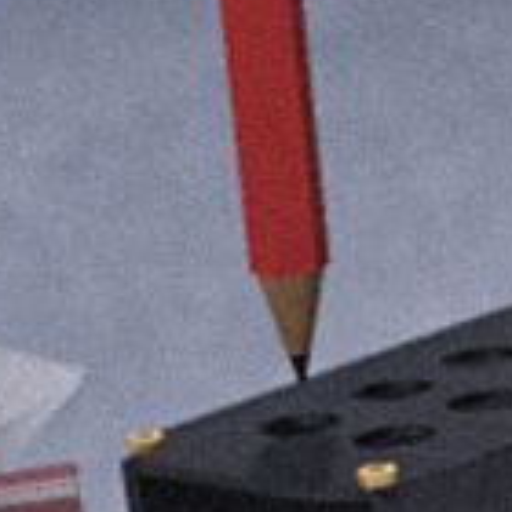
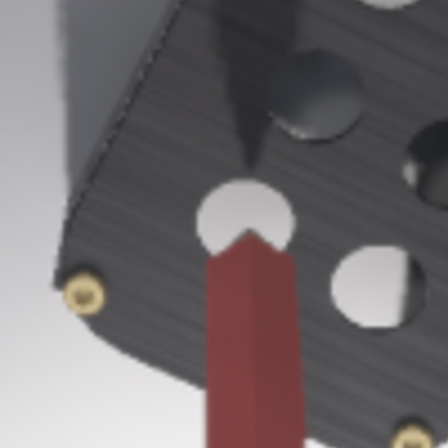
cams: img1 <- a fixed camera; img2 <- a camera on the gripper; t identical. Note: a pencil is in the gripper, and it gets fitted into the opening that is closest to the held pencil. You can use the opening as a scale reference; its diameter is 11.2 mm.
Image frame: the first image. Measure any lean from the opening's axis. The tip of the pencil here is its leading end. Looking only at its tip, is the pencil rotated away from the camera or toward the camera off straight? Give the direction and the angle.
Toward the camera, 2°
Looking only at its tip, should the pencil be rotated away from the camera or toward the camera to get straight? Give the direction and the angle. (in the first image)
Away from the camera, 2°
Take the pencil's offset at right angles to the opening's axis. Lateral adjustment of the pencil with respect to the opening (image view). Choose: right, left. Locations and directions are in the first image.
Left
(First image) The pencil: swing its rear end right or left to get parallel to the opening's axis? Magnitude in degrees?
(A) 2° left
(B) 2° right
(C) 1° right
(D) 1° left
A
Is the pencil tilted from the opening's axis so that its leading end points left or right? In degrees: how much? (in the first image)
left, 2°
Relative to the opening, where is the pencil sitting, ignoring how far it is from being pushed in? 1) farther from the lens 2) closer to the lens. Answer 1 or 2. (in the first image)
1
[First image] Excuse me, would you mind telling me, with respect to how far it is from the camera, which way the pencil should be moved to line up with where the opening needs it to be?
Nearer the camera
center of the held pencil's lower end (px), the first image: (302, 380)
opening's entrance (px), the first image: (299, 424)
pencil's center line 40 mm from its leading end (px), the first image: (269, 73)
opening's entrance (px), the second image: (245, 226)
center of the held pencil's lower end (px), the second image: (249, 232)
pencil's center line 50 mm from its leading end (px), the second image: (254, 419)
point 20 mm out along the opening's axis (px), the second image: (243, 298)
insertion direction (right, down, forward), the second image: [0.00, -0.45, 0.89]
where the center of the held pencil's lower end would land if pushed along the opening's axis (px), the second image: (249, 213)
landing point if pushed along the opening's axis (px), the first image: (307, 420)
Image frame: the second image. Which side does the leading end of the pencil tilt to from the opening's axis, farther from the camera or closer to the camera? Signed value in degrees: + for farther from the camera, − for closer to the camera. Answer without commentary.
2
